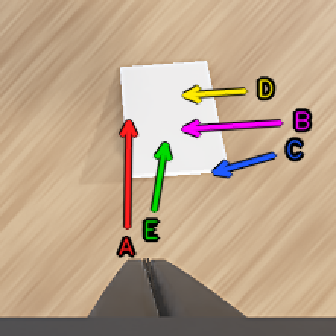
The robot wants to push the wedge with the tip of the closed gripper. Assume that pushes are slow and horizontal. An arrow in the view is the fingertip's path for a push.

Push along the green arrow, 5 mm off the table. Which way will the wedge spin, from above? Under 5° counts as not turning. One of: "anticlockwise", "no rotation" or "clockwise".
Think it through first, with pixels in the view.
The push goes from (154, 209) to (165, 145).
In the view, it goes mostly up.
The center of mass is at (170, 129).
The push's line passes through the center of mass.
Pushing up, through the center of mass, slides it with almost no turn.
Answer: no rotation
